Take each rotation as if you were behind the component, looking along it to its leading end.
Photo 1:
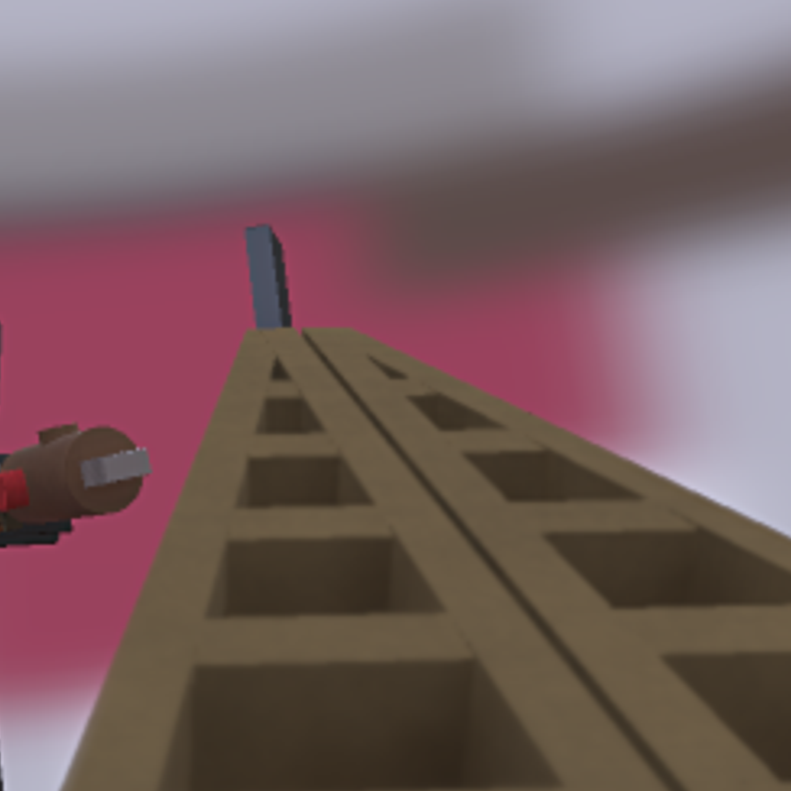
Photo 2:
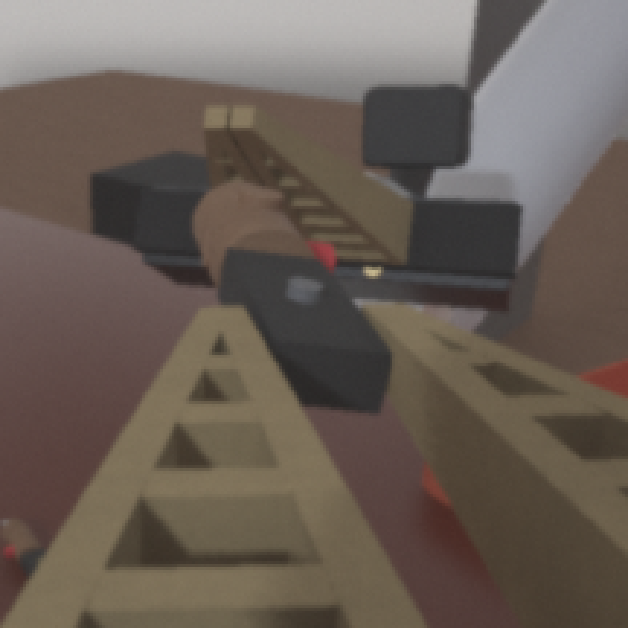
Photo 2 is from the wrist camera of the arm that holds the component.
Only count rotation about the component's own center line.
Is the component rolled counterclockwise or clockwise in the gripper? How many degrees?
Clockwise, 9 degrees
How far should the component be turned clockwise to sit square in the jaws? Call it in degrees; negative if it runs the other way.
-9
